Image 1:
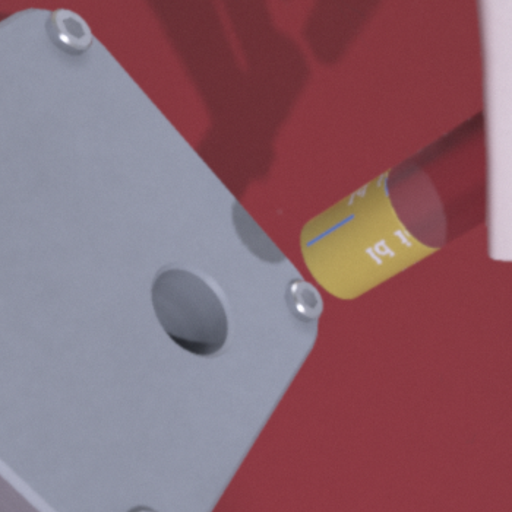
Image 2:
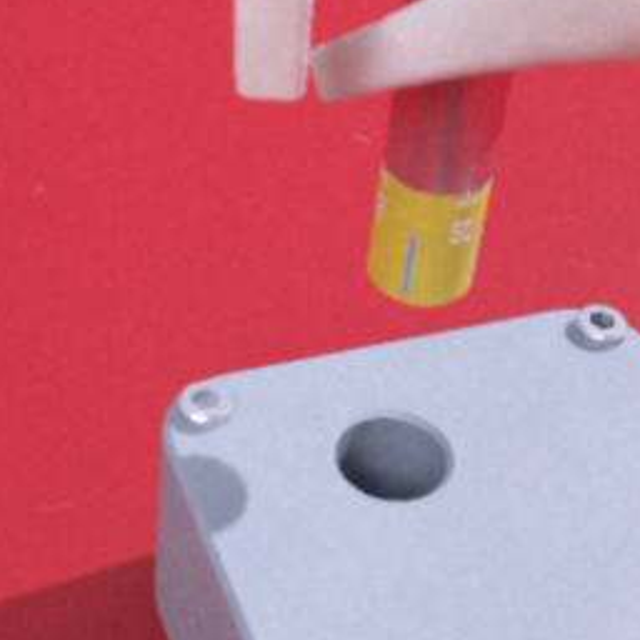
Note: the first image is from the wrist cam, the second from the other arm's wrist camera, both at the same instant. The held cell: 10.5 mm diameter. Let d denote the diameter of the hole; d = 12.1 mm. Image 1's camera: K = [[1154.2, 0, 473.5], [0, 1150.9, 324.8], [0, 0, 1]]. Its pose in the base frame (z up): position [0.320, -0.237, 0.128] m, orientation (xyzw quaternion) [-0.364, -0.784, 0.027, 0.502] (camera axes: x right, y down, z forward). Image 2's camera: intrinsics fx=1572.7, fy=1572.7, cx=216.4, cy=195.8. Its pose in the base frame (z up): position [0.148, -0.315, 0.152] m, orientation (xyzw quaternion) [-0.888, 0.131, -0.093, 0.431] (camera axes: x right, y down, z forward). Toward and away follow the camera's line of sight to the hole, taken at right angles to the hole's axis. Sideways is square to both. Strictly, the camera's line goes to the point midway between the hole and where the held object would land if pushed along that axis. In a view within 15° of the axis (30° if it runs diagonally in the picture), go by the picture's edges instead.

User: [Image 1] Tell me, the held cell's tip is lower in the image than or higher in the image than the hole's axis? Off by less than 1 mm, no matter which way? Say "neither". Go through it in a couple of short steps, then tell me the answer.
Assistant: Leading end at (330, 260), hole at (194, 309)
Gap along the axis ≈ 22.2 mm
Pushed straight in, it lands at (207, 336)
Its miss has a component of 29.5 px down in the image
Scale that way ≈ 7.89 px/mm
Offset = 29.5 / 7.89 = 3.7 mm
So: lower
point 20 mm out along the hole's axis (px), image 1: (303, 240)
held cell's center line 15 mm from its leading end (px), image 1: (425, 202)
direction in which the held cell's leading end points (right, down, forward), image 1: [-0.77, 0.41, 0.49]
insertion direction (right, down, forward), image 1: [-0.77, 0.41, 0.49]
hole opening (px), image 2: (391, 453)
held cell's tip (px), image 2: (418, 274)
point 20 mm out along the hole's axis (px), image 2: (415, 315)
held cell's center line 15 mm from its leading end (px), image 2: (439, 153)
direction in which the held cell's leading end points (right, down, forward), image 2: [-0.05, 0.79, 0.61]
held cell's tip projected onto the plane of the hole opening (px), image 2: (392, 428)
